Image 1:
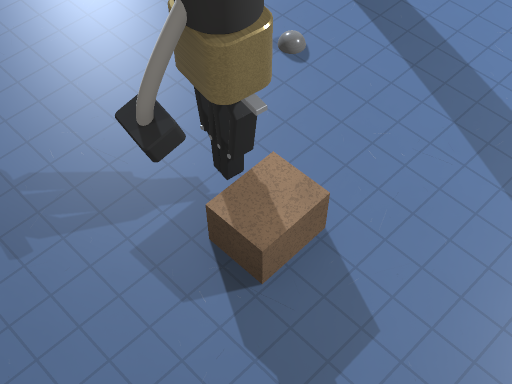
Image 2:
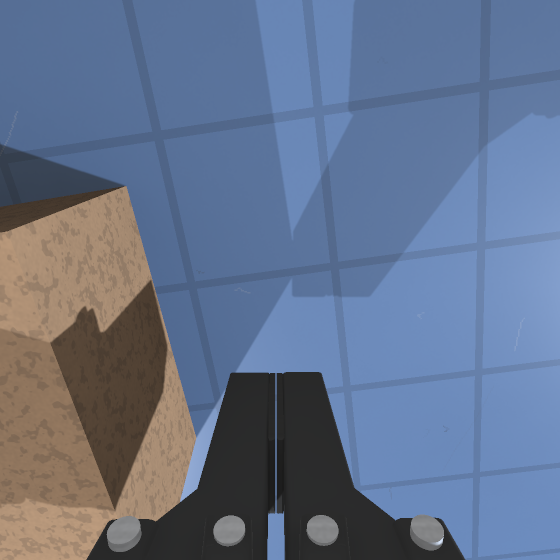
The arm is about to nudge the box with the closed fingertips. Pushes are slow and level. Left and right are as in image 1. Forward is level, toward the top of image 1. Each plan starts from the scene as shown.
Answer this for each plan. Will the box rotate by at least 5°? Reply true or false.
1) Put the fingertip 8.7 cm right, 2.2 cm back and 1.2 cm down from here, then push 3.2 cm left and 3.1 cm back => true
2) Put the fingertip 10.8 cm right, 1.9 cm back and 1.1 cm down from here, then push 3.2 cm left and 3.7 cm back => true
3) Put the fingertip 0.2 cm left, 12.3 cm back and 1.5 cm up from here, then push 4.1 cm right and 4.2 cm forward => true
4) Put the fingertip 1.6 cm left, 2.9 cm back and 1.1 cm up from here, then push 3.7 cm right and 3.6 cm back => true
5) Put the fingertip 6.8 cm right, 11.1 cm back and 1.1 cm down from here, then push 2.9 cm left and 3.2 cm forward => true
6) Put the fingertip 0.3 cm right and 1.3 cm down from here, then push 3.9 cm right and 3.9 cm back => true
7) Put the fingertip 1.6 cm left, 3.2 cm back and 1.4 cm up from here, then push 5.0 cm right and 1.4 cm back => true
